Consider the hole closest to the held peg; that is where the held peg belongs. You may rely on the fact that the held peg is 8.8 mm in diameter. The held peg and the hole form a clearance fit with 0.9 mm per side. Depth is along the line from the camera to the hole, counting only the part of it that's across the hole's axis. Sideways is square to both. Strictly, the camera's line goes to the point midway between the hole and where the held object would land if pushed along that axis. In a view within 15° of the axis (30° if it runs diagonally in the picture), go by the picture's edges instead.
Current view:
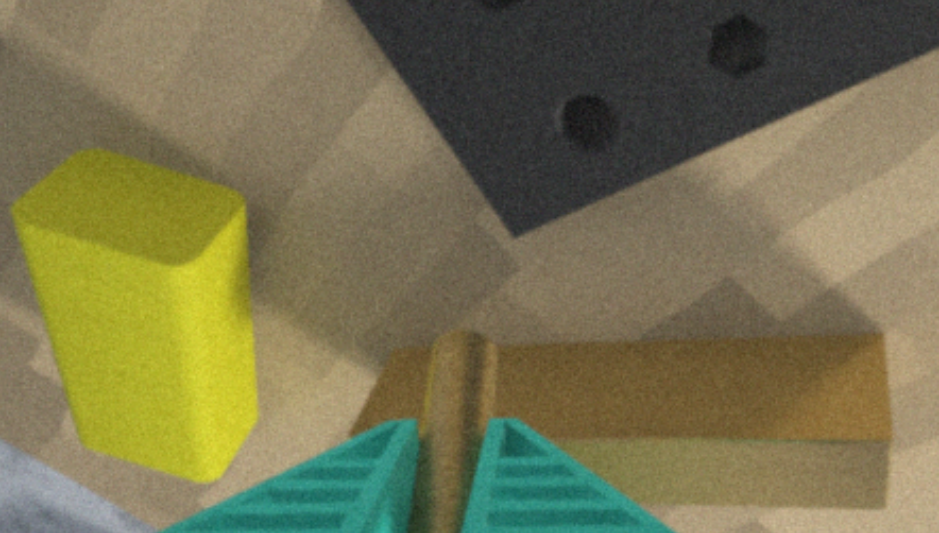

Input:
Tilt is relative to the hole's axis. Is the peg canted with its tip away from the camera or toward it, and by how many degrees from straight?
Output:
Tip away from the camera, 4.4°
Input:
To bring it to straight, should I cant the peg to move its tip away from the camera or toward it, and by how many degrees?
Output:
Tip toward the camera, 4.4°
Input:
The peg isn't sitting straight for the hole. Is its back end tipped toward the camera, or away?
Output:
Toward
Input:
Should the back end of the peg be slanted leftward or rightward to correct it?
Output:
It should be slanted leftward.
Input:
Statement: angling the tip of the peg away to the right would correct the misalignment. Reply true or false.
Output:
true
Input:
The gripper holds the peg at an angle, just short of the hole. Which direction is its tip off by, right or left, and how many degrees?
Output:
Left, 11.5 degrees
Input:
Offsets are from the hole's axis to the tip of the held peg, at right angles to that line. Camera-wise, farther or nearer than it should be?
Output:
Farther
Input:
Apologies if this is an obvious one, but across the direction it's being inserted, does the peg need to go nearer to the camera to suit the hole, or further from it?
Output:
nearer
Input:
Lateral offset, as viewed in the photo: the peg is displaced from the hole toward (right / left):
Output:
Left
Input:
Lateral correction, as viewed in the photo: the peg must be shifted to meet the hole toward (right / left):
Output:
Right
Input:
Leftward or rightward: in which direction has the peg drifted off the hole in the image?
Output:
Leftward
